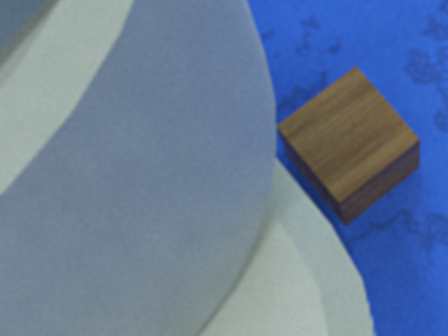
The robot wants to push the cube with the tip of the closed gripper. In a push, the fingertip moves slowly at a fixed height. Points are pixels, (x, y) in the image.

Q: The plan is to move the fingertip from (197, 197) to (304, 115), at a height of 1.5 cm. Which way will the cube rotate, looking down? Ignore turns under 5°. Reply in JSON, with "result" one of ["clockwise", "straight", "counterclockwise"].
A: {"result": "clockwise"}
